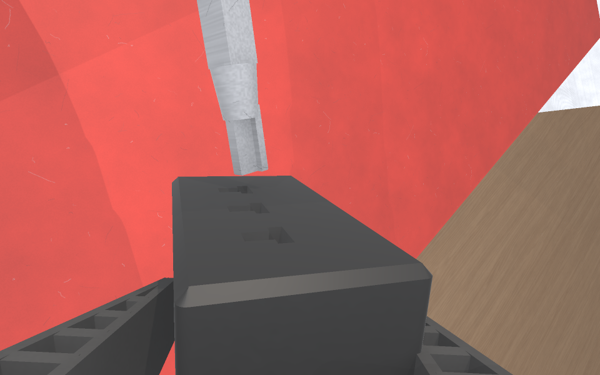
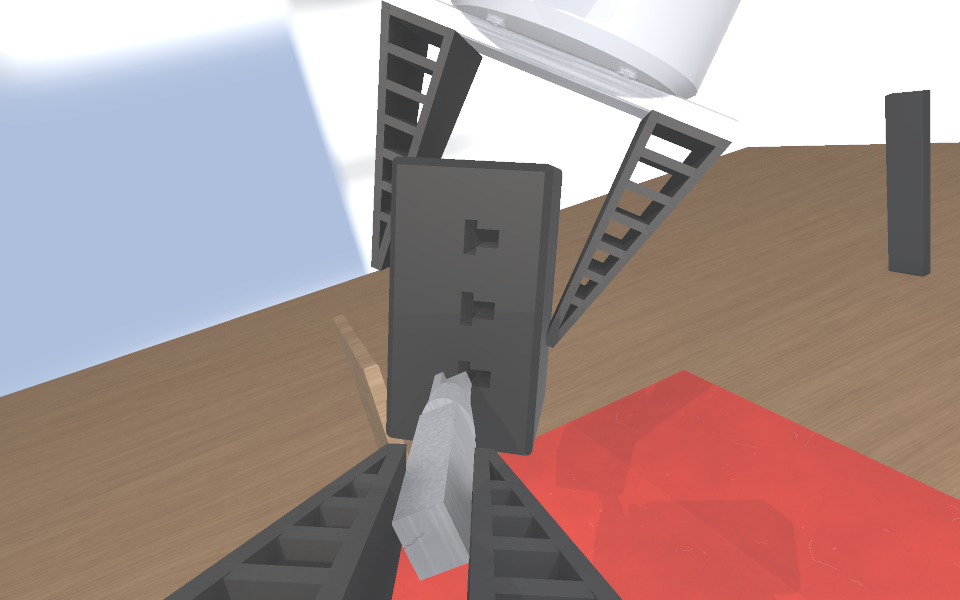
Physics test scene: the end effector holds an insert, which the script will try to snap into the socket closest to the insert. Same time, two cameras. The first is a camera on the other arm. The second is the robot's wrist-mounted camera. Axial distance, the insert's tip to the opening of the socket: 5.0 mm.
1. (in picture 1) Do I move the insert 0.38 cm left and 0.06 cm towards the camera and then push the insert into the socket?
No. Tilt the insert's back end 10 deg right, pivoting on its tip. Turn it 26 deg clockwise, as seen from its back end. Then make that move, and push it straight in.
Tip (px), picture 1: (249, 171)
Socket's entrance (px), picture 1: (234, 189)
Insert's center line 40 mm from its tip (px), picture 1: (224, 13)
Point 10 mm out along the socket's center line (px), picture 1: (235, 153)
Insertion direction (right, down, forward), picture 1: [-0.06, 0.97, 0.22]
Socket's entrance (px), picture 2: (473, 378)
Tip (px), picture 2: (454, 382)
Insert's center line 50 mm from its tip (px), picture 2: (439, 485)
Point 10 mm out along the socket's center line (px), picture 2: (465, 391)
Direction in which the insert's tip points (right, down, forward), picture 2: [0.01, -0.21, 0.98]
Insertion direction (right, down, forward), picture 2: [0.18, -0.19, 0.96]
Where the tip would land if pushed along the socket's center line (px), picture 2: (459, 376)
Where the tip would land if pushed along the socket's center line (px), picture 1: (248, 189)
